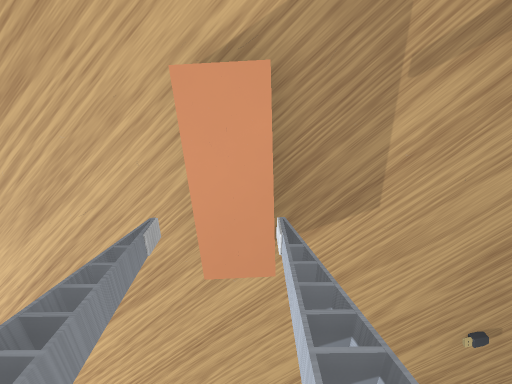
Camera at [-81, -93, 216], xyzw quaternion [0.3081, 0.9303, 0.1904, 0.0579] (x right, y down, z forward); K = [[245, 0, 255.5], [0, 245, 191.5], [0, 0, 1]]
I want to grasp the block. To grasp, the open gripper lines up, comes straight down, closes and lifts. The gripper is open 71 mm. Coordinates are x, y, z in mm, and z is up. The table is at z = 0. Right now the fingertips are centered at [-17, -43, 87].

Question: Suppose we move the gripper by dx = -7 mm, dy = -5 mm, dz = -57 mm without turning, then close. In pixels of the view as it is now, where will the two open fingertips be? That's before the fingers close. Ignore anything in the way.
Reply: [186, 181] and [274, 181]

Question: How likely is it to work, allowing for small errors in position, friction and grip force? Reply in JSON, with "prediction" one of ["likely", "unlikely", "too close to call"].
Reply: {"prediction": "too close to call"}

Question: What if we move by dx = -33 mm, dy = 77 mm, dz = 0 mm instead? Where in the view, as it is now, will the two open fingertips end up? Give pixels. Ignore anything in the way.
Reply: [276, 280] and [380, 280]

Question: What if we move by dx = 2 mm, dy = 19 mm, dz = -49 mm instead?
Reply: [196, 213] and [283, 212]
